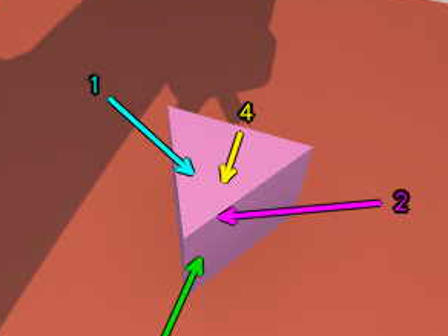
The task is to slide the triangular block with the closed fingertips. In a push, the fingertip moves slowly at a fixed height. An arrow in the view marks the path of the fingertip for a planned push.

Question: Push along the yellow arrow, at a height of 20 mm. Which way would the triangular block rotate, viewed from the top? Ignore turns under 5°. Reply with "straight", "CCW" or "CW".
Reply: straight
